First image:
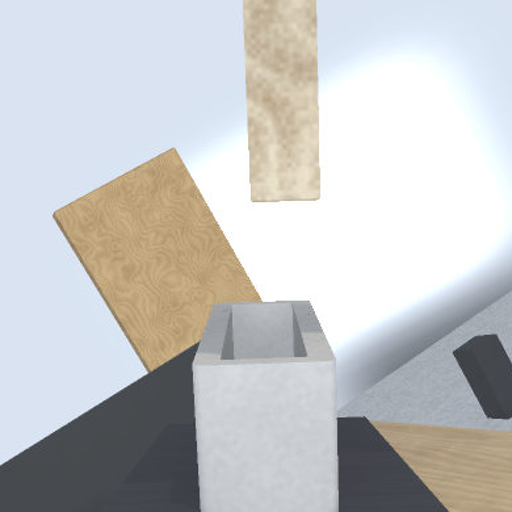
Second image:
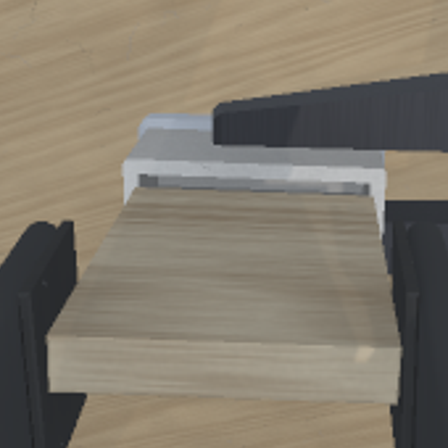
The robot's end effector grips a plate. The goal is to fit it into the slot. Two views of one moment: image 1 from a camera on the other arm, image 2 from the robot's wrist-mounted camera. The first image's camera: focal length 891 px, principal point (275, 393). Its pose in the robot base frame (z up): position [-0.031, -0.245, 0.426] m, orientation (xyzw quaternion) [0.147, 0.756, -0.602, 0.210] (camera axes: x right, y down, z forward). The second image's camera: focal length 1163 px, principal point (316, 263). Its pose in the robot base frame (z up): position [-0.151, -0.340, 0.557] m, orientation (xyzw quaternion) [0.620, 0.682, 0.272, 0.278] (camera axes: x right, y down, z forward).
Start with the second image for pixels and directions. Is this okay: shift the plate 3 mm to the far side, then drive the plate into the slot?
Yes. It's already straight, so go ahead.

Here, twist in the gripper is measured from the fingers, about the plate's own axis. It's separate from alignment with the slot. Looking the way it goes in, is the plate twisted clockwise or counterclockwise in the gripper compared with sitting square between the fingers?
It's twisted clockwise in the gripper.

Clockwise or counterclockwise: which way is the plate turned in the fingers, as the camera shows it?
clockwise
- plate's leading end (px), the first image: (280, 197)
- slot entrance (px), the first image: (262, 326)
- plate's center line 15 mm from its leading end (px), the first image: (275, 53)
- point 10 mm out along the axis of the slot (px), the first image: (259, 237)
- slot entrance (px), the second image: (254, 202)
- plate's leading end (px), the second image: (254, 211)
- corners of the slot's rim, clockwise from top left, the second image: (138, 174), (370, 183), (368, 230), (138, 222)
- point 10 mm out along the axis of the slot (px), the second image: (250, 219)
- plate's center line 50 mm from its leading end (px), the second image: (231, 328)
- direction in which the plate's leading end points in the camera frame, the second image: [0.00, -0.31, 0.95]
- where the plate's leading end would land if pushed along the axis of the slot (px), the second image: (258, 188)
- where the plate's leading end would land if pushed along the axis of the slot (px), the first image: (284, 326)
